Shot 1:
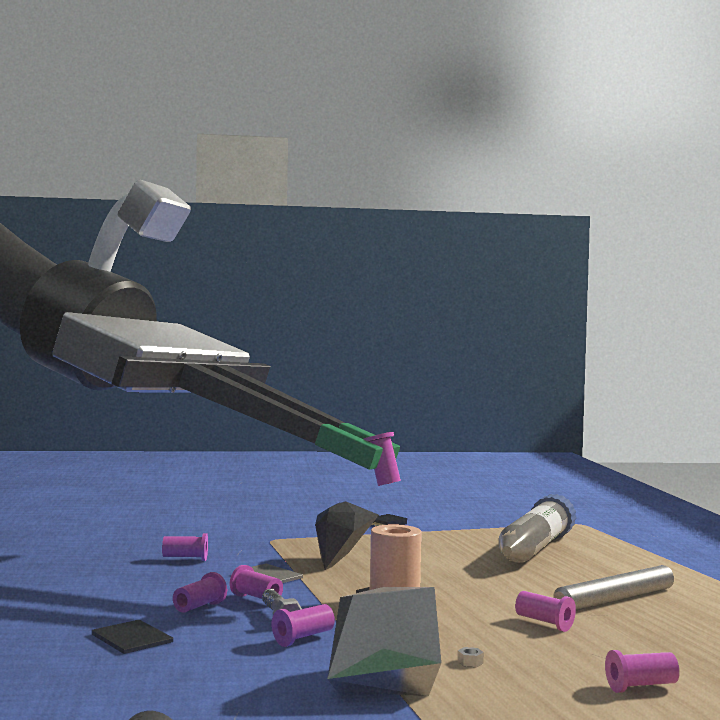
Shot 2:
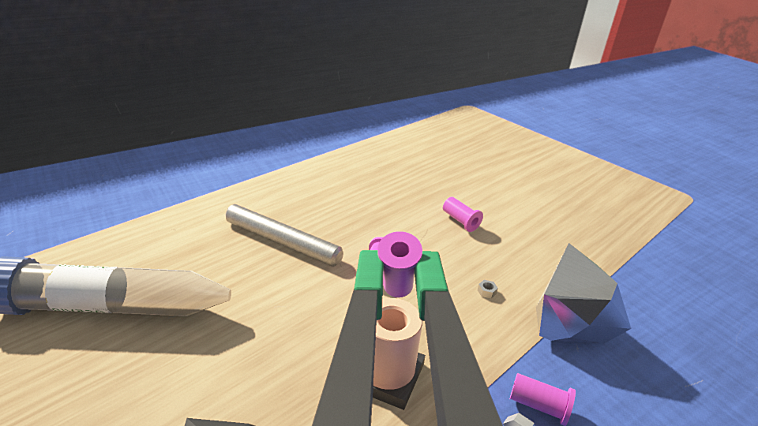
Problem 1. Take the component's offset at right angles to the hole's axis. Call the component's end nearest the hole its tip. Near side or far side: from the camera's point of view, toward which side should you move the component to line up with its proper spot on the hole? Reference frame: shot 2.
Far side
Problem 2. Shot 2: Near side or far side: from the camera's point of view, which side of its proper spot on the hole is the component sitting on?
Near side
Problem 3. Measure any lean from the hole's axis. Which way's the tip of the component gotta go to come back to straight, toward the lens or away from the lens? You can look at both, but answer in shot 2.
Toward
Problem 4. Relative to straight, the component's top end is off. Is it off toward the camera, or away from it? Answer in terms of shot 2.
toward
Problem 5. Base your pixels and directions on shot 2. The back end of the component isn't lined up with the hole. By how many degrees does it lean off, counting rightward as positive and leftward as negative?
-2°
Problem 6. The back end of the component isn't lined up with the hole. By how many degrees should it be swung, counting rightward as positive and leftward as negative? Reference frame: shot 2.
+2°
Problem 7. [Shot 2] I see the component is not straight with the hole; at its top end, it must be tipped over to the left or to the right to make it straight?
It must be tipped to the right.
